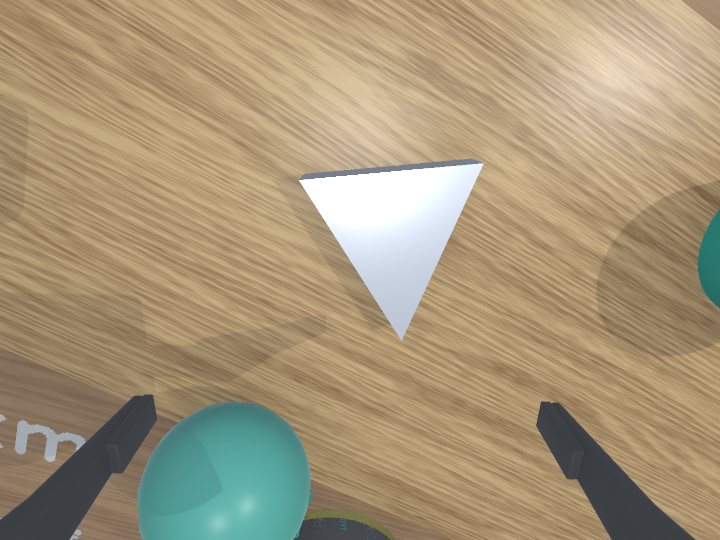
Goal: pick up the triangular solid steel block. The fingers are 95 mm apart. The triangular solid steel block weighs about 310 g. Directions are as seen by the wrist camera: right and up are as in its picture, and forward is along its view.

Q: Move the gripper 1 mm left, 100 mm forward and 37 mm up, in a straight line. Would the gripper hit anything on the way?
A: Yes

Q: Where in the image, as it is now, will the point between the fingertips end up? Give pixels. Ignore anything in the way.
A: (351, 266)

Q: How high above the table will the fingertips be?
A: -19 mm

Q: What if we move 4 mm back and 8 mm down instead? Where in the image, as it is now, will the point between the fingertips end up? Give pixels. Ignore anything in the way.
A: (346, 449)

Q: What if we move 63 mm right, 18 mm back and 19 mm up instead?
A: (652, 345)

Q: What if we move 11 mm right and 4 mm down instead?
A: (391, 427)

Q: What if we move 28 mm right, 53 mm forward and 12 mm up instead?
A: (427, 331)
